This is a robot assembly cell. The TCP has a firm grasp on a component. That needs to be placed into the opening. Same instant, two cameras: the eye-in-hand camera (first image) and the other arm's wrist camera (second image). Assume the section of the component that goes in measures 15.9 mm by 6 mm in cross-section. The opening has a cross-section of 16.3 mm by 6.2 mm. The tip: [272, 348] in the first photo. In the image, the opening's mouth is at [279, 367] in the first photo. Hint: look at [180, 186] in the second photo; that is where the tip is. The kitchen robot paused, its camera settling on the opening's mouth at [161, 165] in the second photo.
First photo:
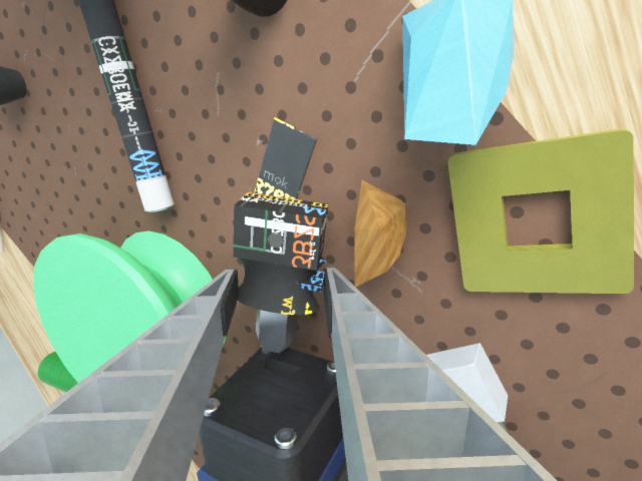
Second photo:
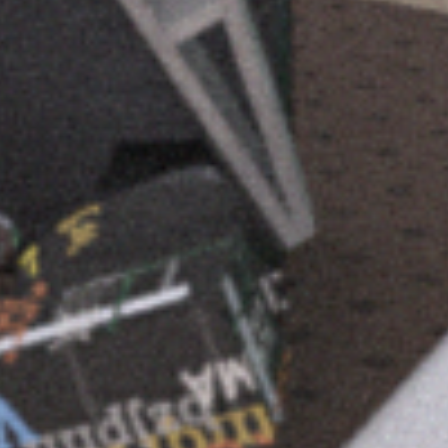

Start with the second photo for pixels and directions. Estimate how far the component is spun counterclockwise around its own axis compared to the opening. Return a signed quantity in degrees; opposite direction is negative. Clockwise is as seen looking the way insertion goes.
19

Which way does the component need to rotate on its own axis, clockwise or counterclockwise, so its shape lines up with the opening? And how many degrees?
19° clockwise

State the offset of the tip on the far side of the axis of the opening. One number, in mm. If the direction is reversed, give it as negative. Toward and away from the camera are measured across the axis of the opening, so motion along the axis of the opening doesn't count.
0

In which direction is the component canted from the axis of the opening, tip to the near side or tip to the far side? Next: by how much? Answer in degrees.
2° to the near side

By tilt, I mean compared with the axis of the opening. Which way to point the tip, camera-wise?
Away from the camera.

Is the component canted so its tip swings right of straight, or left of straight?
Right

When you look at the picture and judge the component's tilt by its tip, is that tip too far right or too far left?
The tip is too far right.
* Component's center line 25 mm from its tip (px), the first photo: [276, 293]
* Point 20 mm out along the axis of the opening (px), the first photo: [275, 323]
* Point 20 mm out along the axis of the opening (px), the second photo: [162, 222]
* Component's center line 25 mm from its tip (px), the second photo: [151, 270]
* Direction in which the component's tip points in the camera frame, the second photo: [0.14, -0.29, 0.95]
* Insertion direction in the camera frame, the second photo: [0.00, -0.26, 0.96]
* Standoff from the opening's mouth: 8 mm
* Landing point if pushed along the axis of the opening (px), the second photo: [179, 164]
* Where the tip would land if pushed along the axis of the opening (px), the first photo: [274, 365]

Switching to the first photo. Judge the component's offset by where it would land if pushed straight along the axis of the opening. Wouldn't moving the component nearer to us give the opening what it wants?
Yes

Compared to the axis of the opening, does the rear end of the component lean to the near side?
Yes

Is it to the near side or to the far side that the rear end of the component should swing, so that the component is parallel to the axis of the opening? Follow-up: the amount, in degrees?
3° to the far side
